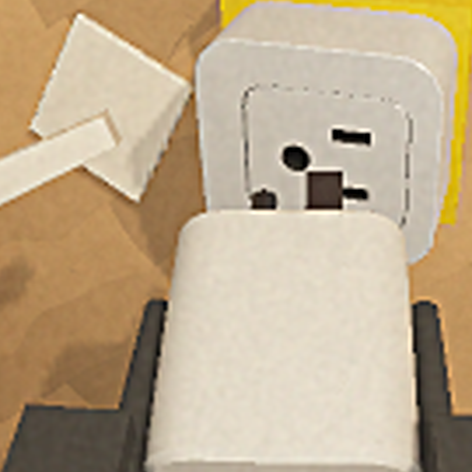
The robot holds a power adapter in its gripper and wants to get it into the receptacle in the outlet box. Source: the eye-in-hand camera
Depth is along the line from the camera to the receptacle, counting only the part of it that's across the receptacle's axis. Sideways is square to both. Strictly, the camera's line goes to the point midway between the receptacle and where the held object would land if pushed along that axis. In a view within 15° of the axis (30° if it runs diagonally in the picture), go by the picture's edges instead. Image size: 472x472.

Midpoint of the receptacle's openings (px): (324, 162)
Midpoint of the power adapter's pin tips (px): (296, 196)
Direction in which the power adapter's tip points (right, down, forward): [0.00, -0.66, 0.75]
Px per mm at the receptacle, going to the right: 5.1
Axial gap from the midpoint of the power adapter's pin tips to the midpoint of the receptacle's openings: 11.9 mm
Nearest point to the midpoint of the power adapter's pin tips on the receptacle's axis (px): (307, 195)
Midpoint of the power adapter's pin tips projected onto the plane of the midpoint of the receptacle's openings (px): (314, 164)

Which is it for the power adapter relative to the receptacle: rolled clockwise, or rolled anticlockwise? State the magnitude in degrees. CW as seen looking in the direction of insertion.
Clockwise, 2°

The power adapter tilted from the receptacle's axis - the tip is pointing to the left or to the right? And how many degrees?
Left, 18°

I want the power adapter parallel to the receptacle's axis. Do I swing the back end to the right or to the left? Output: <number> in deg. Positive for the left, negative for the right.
18

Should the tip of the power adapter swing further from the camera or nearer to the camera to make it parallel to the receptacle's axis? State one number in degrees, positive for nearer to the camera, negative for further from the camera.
-6

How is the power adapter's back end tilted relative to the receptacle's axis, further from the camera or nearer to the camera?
Further

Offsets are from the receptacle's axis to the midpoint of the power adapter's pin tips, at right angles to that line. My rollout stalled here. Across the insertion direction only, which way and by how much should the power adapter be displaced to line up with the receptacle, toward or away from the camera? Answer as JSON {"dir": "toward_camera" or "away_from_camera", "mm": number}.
{"dir": "toward_camera", "mm": 1.5}

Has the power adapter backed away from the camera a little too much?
Yes
